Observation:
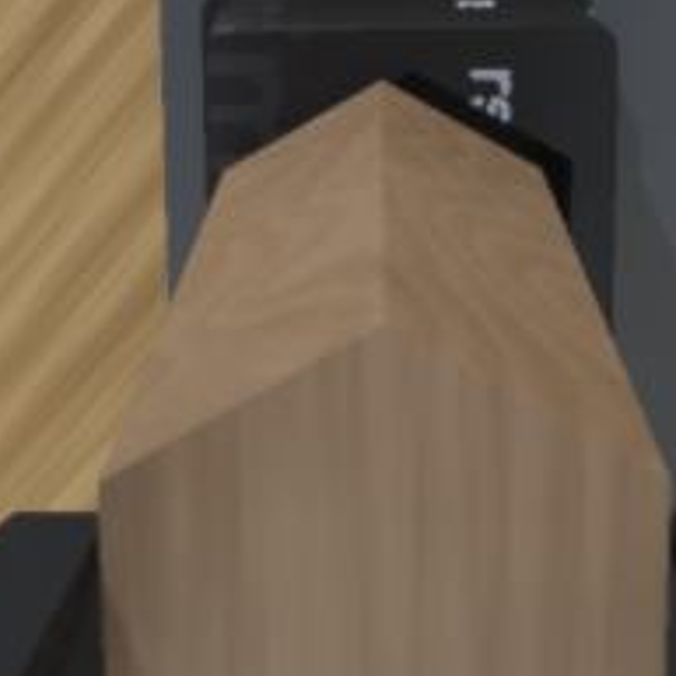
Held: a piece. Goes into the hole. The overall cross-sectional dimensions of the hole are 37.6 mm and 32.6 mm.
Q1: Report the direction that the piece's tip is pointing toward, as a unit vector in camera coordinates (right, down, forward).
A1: [0.00, -0.20, 0.98]
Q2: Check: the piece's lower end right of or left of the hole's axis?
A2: Left
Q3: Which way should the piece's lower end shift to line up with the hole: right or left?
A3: Right
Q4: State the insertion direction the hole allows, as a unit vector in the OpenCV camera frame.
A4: [-0.04, -0.20, 0.98]
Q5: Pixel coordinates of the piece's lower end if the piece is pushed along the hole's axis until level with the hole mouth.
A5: [382, 252]
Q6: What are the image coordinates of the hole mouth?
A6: [412, 251]
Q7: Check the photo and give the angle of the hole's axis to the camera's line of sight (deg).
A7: 16°
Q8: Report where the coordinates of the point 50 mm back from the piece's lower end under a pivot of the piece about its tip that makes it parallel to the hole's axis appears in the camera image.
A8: [412, 448]
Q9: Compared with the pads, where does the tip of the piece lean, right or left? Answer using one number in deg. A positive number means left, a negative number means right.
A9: 0
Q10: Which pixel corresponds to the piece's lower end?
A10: [383, 258]
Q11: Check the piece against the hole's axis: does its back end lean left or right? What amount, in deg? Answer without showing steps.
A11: Left, 2°
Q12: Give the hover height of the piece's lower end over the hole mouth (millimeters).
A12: 2.1 mm
